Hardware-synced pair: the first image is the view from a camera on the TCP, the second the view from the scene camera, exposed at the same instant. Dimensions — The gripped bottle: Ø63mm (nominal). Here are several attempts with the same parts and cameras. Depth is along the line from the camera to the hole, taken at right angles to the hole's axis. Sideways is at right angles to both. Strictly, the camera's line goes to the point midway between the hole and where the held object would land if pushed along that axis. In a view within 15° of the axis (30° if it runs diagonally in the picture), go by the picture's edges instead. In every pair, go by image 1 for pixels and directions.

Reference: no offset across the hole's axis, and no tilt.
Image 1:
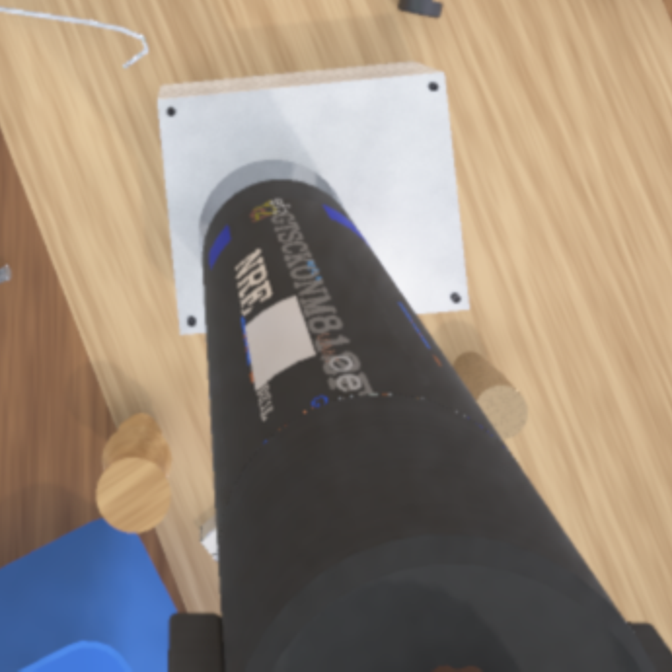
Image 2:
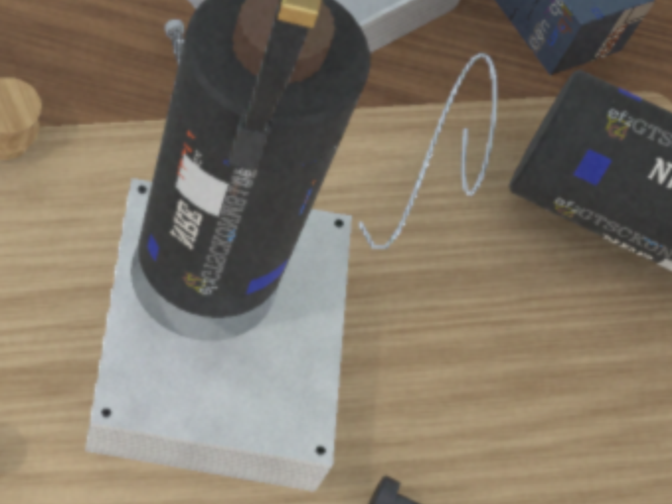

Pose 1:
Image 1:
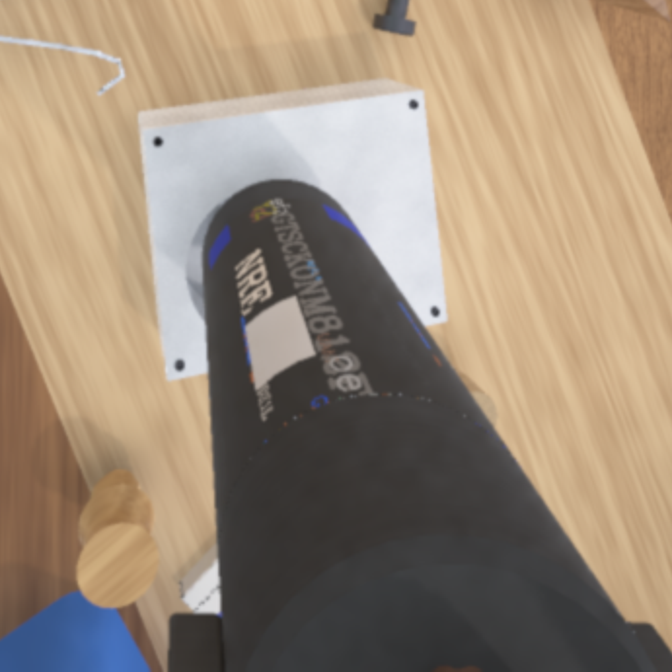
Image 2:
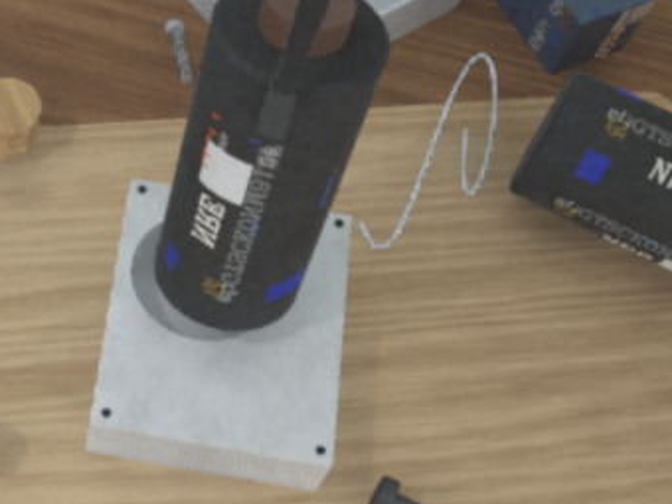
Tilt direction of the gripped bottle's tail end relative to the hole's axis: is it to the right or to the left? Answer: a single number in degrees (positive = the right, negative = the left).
-8

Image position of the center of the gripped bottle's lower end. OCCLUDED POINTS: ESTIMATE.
[281, 256]

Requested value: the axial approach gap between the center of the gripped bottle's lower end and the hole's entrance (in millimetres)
10

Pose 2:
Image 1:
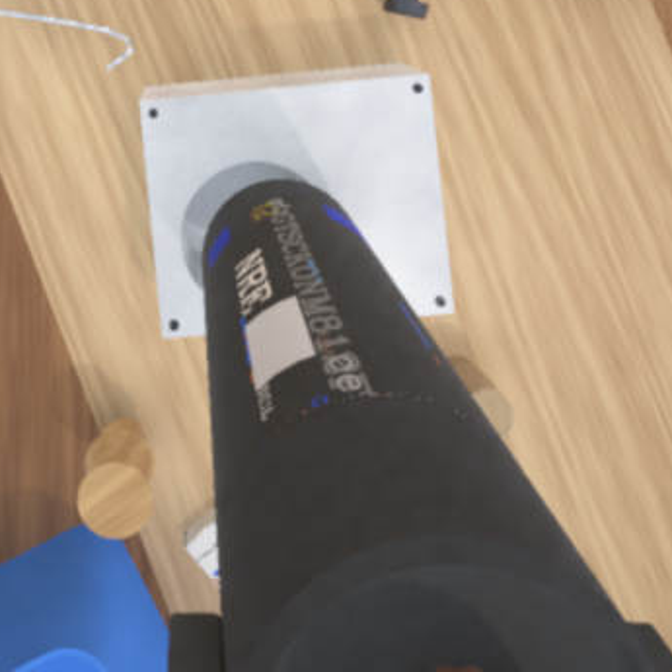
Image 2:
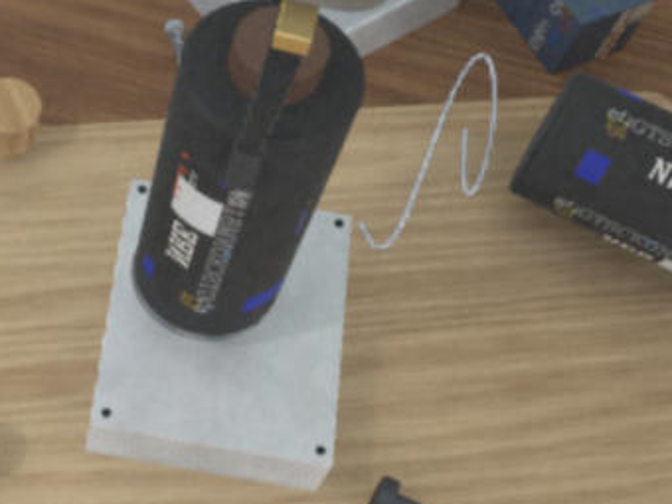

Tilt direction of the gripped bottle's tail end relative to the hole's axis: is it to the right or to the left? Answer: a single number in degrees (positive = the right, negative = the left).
0

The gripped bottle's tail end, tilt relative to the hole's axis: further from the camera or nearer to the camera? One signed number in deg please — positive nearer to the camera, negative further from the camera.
0

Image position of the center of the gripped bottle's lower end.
[281, 256]

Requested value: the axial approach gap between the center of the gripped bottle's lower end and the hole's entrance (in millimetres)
15

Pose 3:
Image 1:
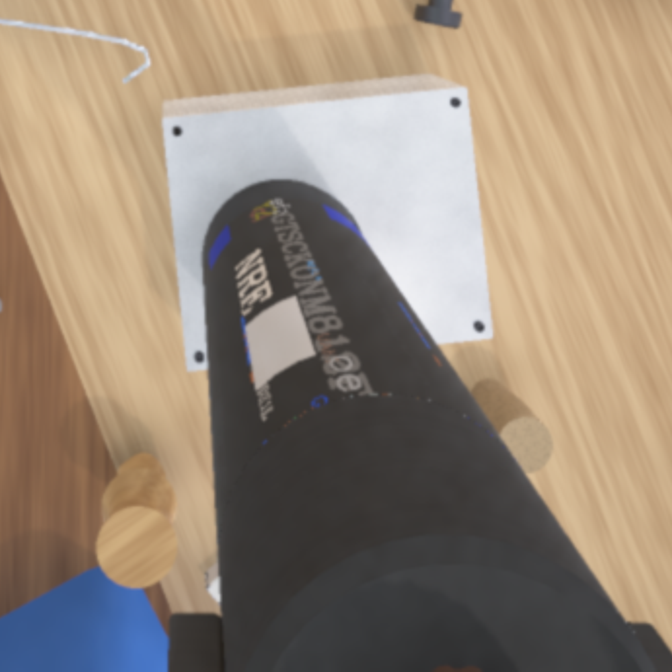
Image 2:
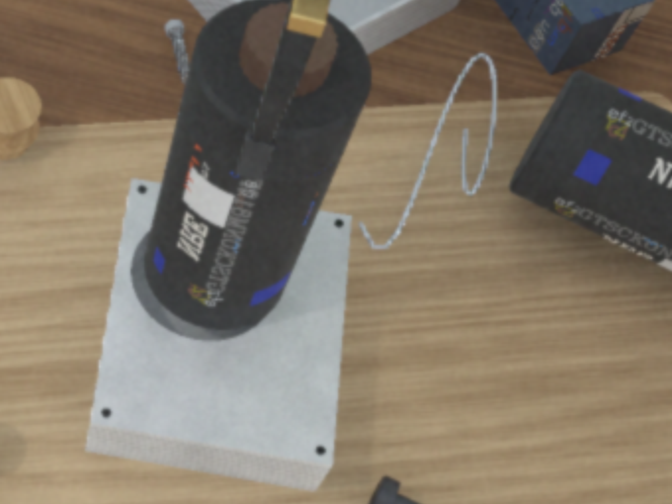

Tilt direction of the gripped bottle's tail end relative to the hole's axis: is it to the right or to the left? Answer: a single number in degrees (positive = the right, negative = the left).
-2

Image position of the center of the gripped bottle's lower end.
[281, 256]

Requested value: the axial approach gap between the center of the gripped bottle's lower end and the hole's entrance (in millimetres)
2

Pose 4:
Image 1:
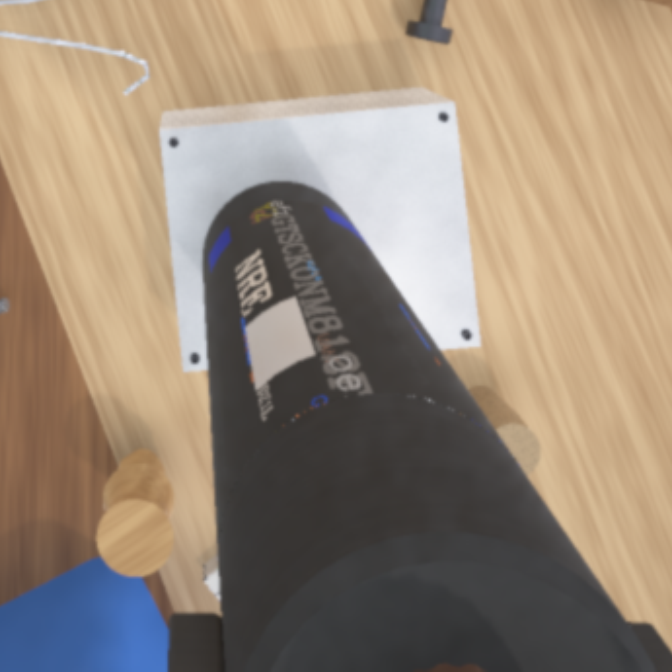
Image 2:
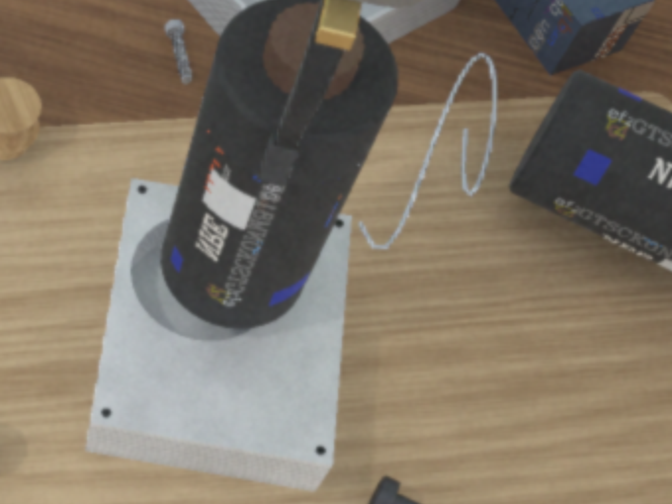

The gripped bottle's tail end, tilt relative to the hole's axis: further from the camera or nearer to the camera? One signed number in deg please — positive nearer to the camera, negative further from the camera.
0

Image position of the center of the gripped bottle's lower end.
[281, 258]

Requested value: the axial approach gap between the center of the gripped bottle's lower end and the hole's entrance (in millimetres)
11

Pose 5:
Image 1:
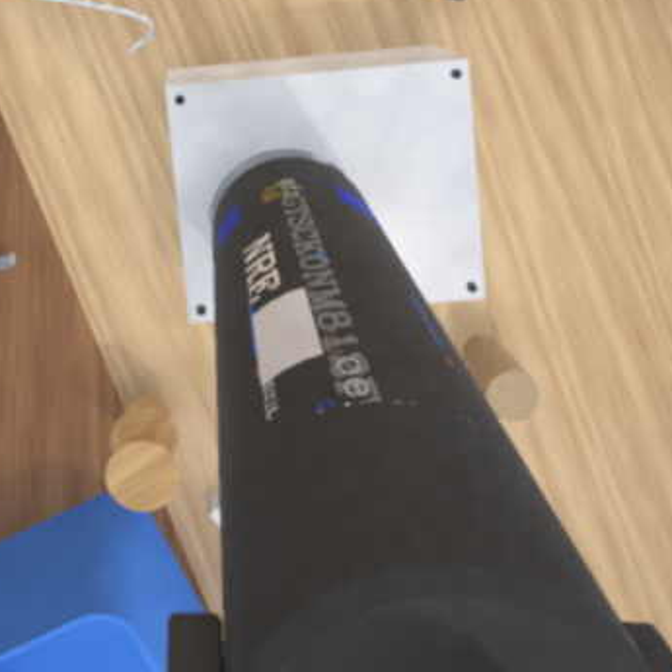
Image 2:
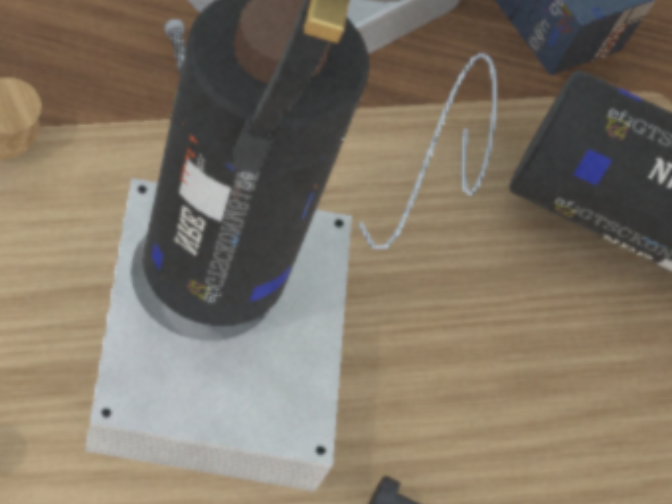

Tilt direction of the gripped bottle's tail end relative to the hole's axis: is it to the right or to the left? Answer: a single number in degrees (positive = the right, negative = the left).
-2

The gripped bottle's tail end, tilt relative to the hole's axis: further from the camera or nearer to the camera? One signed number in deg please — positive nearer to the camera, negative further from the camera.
0

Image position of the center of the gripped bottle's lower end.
[291, 232]

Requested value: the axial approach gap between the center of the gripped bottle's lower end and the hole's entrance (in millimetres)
10
